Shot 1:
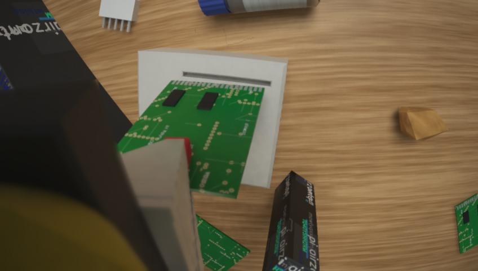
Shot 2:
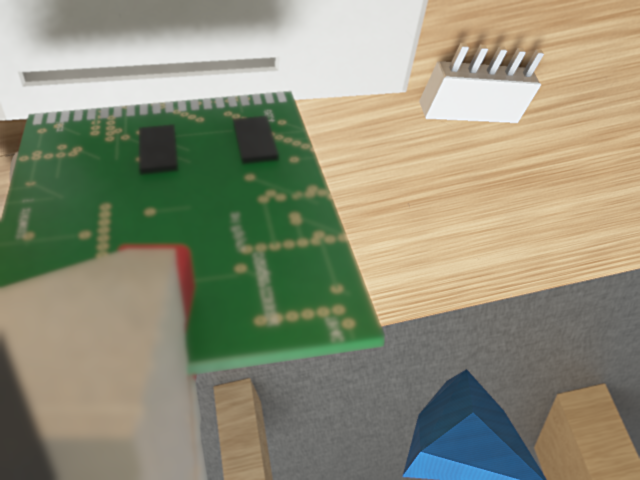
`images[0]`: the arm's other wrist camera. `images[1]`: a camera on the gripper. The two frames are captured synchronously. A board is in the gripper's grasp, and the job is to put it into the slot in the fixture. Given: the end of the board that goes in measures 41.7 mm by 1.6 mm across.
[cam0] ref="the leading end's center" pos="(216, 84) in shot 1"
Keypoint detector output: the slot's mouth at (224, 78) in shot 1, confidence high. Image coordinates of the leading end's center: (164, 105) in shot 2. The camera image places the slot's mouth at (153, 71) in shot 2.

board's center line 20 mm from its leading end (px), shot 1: (202, 109)
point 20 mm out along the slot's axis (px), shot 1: (212, 86)
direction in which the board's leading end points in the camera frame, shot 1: [0.20, -0.60, 0.78]
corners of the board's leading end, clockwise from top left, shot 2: (29, 113), (290, 90), (290, 98), (32, 122)
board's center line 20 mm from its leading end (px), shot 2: (168, 170)
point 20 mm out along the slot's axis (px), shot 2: (161, 156)
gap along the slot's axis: 10.0 mm
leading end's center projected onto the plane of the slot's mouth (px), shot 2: (160, 65)
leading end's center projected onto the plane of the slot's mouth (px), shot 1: (222, 80)
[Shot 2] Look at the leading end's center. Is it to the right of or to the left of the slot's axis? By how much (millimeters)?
right, 1.2 mm
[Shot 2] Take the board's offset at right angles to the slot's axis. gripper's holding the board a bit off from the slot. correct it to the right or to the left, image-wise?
to the left
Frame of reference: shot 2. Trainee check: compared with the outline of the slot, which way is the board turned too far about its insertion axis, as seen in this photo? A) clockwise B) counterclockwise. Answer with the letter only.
B
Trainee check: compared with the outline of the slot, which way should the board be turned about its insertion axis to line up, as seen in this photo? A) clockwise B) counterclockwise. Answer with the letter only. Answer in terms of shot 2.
A
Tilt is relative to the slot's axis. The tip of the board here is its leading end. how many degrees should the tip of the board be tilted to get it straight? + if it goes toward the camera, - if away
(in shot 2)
+16°
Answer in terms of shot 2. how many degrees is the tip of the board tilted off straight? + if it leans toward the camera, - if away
-16°
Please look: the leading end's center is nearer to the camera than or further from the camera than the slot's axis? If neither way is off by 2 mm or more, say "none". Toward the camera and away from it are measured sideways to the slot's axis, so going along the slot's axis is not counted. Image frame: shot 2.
none
